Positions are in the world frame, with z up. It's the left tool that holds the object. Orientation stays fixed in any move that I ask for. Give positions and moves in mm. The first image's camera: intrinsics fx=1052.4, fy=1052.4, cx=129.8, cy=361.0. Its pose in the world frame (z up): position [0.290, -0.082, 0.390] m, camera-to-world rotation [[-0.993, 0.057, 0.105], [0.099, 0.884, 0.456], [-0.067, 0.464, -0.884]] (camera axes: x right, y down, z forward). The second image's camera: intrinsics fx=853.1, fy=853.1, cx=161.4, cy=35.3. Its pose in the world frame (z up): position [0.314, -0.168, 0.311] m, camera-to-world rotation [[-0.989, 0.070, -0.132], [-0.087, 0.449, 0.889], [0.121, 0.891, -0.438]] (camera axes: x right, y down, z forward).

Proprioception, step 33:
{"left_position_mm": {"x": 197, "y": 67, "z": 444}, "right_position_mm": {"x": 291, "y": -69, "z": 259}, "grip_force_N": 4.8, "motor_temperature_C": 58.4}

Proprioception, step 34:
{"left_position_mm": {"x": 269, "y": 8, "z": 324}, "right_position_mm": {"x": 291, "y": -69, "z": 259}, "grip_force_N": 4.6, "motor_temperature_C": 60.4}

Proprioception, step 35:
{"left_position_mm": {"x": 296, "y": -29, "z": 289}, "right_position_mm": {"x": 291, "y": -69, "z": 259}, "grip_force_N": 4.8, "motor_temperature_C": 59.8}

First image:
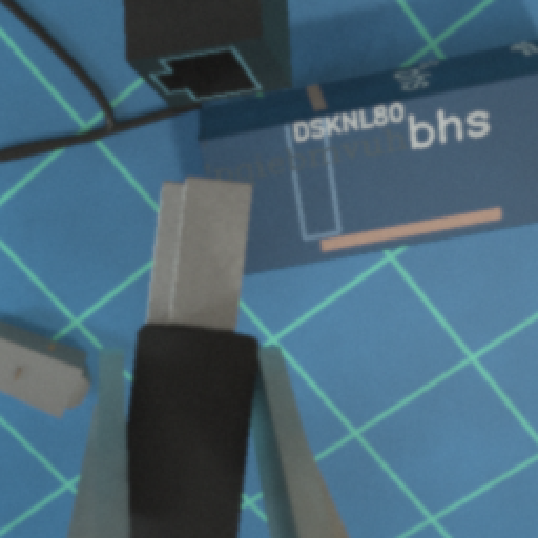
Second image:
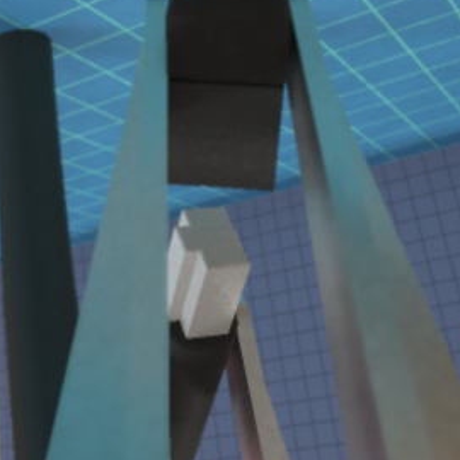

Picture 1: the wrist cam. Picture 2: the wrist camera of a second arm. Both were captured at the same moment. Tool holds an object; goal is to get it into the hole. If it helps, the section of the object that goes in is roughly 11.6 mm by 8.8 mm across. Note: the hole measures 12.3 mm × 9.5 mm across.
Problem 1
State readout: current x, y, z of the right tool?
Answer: {"x": 291, "y": -69, "z": 259}
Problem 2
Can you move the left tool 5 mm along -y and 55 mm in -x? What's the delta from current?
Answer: {"x": -55, "y": -5, "z": 0}
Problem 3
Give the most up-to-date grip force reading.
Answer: 4.8 N
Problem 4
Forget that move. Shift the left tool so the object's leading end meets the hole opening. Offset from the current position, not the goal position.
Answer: {"x": 0, "y": -10, "z": -9}
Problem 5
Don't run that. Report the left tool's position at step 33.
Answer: {"x": 197, "y": 67, "z": 444}
